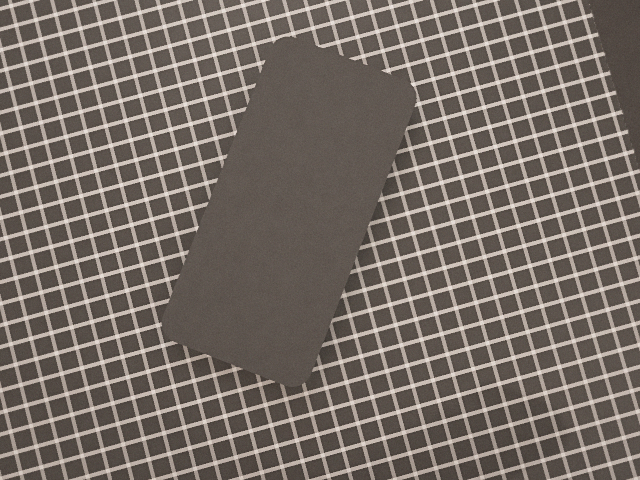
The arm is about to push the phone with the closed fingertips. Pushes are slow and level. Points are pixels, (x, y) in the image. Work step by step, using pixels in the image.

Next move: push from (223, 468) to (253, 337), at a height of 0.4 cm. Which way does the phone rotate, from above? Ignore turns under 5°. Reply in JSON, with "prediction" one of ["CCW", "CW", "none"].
Center of mass: (291, 210)
Looking along the push, its line passes 0.4 cm left of the center of mass.
That leaves almost no lever to turn it.
Answer: {"prediction": "none"}
